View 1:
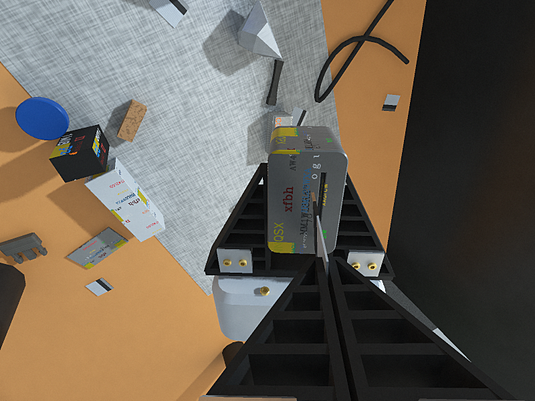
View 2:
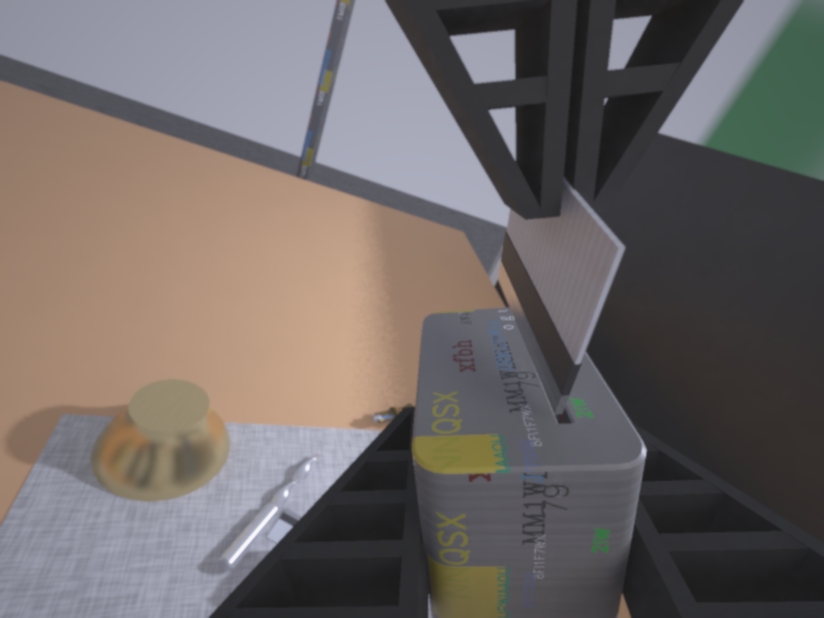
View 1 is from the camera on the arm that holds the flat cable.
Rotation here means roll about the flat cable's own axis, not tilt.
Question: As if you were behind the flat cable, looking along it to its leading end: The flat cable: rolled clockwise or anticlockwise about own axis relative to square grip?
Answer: anticlockwise
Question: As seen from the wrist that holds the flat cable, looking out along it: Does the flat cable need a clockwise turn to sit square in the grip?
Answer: yes
